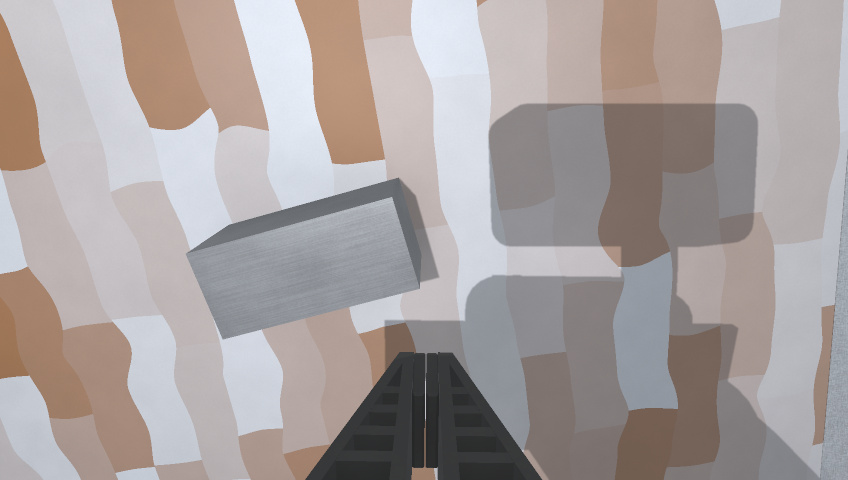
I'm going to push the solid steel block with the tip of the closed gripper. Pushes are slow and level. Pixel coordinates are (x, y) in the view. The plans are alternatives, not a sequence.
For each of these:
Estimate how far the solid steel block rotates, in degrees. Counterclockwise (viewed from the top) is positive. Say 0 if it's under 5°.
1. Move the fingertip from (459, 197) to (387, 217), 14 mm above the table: 0
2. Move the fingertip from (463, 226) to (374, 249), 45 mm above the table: 0
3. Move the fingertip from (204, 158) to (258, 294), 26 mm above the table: 43
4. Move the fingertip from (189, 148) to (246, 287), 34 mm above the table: 35
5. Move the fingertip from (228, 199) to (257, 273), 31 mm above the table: 32
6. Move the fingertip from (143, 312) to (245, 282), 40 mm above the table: 0
